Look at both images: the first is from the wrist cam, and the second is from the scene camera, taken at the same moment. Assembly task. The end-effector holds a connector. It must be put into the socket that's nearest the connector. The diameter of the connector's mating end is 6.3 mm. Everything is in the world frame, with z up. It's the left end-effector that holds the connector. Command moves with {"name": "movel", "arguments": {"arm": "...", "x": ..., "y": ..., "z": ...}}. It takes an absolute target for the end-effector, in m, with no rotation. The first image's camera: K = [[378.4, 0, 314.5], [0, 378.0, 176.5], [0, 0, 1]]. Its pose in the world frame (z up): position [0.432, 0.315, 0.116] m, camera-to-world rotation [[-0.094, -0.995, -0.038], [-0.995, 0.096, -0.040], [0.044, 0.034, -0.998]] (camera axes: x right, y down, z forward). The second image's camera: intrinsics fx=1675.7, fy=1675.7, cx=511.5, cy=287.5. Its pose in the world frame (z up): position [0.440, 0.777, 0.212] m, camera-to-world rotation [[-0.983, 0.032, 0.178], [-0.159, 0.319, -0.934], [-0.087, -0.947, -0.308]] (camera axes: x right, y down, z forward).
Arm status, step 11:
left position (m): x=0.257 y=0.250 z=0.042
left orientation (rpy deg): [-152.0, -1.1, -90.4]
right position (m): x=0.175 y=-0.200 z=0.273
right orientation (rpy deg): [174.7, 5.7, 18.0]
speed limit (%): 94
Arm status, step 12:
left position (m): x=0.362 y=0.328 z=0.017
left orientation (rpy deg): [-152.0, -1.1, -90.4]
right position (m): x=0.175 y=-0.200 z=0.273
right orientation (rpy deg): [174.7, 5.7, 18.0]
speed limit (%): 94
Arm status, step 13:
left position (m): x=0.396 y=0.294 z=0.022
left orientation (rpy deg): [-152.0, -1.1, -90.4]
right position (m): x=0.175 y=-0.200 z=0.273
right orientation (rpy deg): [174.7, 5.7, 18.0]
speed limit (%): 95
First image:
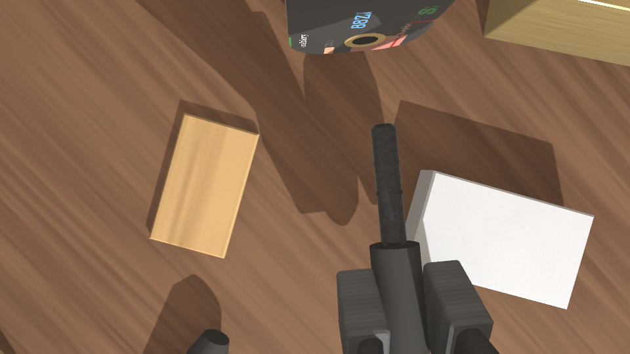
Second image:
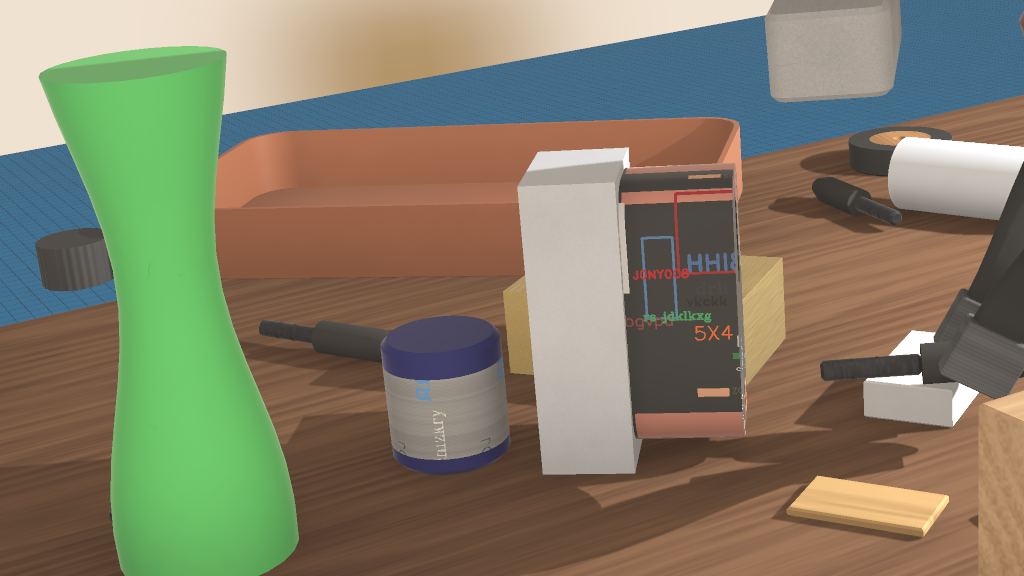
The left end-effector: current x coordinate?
0.396
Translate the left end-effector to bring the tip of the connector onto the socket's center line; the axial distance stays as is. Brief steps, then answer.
Now at x=0.396 y=0.294 z=0.022
Move by x=0.000 y=0.001 z=-0.007
x: 0.396 + 0.000 = 0.396
y: 0.294 + 0.001 = 0.295
z: 0.022 - 0.007 = 0.015
Answer: {"name": "movel", "arguments": {"arm": "left", "x": 0.396, "y": 0.295, "z": 0.015}}
